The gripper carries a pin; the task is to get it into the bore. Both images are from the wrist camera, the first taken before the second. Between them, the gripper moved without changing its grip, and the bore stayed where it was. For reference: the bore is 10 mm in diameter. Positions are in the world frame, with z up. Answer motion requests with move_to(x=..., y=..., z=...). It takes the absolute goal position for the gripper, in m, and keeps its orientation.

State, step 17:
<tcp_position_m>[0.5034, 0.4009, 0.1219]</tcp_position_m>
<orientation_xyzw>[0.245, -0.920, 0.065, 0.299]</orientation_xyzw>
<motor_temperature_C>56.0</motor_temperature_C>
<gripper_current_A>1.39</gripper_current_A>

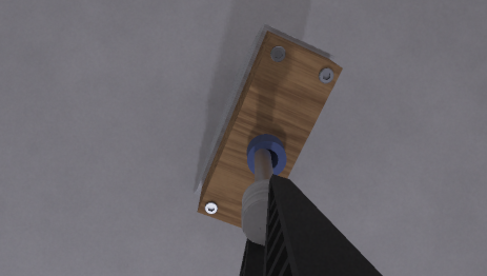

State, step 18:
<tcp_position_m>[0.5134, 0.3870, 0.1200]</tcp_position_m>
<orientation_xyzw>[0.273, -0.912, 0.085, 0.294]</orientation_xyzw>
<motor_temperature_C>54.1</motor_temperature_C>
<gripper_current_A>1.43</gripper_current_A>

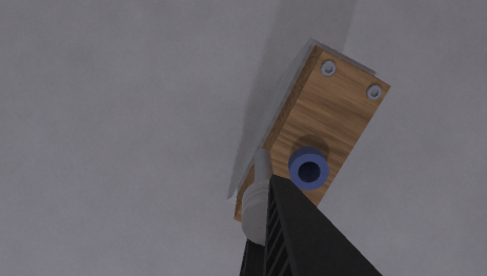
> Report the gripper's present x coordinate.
0.5134 m
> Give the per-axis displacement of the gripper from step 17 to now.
[0.0100, -0.0139, -0.0019]
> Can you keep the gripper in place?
move_to(x=0.5134, y=0.3870, z=0.1200)
